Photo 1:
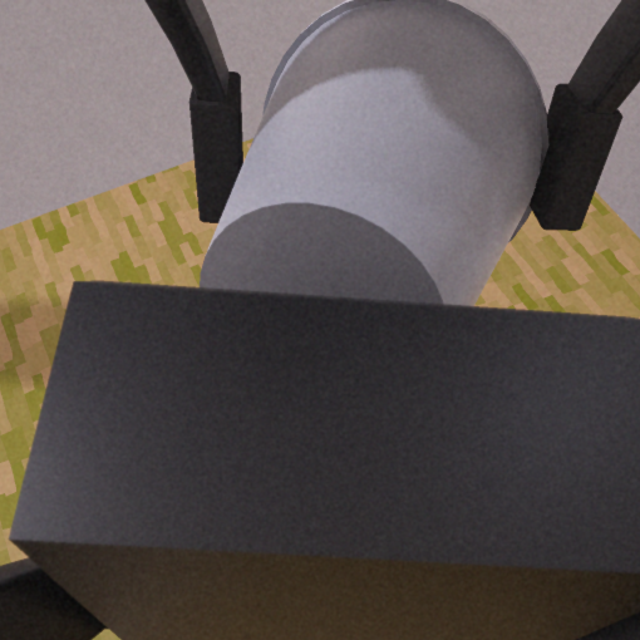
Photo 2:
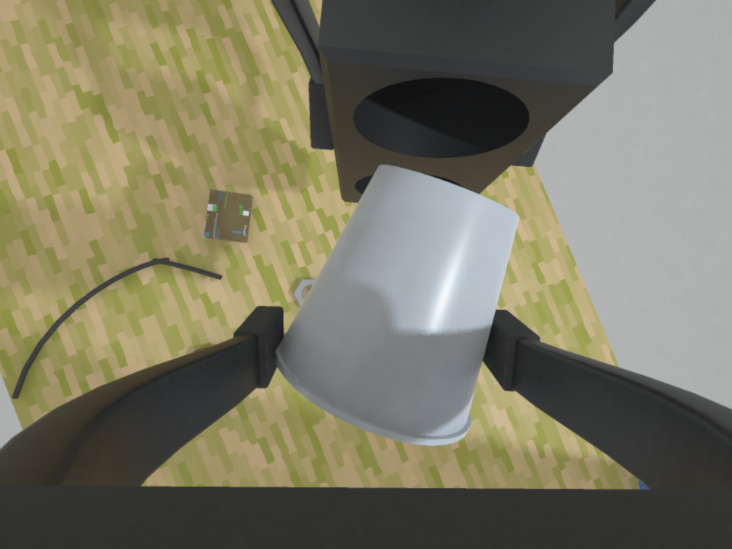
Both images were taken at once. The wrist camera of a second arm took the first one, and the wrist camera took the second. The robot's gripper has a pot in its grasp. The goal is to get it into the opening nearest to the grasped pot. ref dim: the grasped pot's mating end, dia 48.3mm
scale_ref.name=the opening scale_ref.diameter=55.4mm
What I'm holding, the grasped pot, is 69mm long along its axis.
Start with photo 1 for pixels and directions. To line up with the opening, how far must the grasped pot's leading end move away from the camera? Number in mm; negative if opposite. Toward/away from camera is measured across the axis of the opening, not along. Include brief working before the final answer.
Photo 1: leading end at (319, 324), opening at (346, 412)
Photo 2: leading end at (446, 192), opening at (437, 126)
Let g be the gap along the axis, d the offset away from photo 1's camera, and s the offset to the right in photo 1
s ≈ -5.4 mm
In photo 1 it looks 16.4 mm out along the axis: 0.87 g - 0.49 d - 0.01 s = 16.4
In photo 2 it looks 20.5 mm out along the axis: 0.91 g + 0.41 d - 0.1 s = 20.5
Solving: g = 20.5 mm, d = 3.1 mm
Final answer: -3.1
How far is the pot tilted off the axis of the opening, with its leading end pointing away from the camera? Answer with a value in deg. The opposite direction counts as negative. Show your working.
Leading end at (319, 324)
50 mm back along its center line: (380, 194)
If it were straight, that would be at (326, 140)
The difference has a component of 43.4 px farther from the camera
At about 3.63 px/mm, that's 43.4 / 3.63 = 12.0 mm
Its rear end leans asin(12.0 / 50) = 14° that way, so its leading end points closer to the camera
Final answer: -14
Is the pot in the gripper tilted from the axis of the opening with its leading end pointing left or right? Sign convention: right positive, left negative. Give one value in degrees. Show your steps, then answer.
Leading end at (319, 324)
50 mm back along its center line: (380, 194)
If it were straight, that would be at (326, 140)
The difference has a component of 56.5 px right
At about 4.39 px/mm, that's 56.5 / 4.39 = 12.9 mm
Its rear end leans asin(12.9 / 50) = 15° that way, so its leading end points left
Final answer: -15
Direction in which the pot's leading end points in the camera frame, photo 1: [-0.29, 0.73, -0.62]
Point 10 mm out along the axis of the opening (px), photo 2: (435, 156)
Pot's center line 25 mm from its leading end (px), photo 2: (418, 262)
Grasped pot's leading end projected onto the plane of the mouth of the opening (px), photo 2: (451, 132)
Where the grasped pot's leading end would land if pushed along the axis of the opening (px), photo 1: (315, 420)
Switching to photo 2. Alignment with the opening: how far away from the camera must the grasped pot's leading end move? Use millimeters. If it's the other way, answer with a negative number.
-4.5
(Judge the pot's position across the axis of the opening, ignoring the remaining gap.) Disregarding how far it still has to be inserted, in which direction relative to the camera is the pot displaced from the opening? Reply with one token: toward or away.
away
